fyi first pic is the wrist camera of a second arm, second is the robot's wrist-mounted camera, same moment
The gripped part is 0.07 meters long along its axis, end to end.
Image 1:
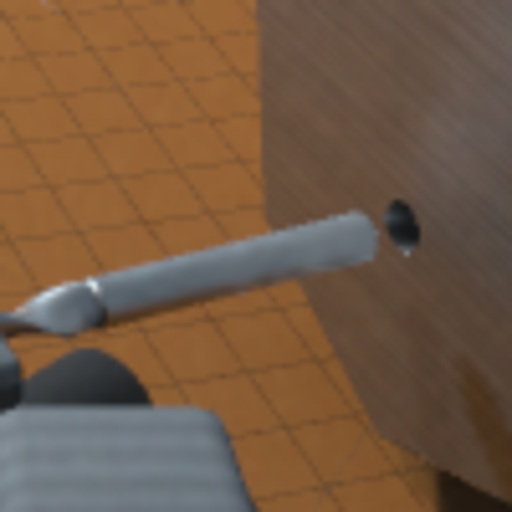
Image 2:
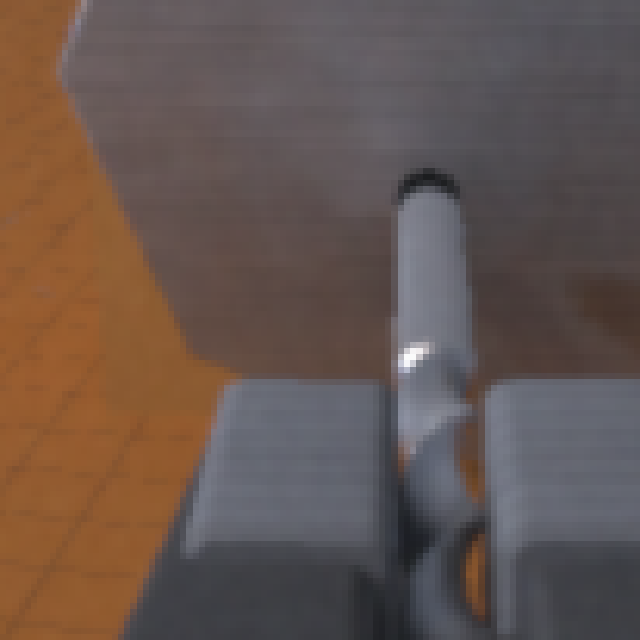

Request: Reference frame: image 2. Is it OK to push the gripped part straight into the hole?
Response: Yes. It's lined up and straight, so guide it straight in.
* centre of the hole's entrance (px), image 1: (402, 226)
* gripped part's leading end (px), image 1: (364, 235)
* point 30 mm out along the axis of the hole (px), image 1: (144, 291)
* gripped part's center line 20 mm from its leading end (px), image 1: (193, 279)
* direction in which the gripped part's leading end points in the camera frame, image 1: [0.89, -0.14, 0.44]
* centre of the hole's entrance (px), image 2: (428, 199)
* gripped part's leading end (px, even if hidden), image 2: (429, 217)
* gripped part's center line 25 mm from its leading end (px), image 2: (434, 342)
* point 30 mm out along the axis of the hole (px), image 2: (434, 343)
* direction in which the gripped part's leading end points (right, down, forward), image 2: [0.00, -0.19, 0.98]
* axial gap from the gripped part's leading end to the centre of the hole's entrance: 4.6 mm
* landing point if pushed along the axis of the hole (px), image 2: (428, 199)
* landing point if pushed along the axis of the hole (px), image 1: (402, 226)
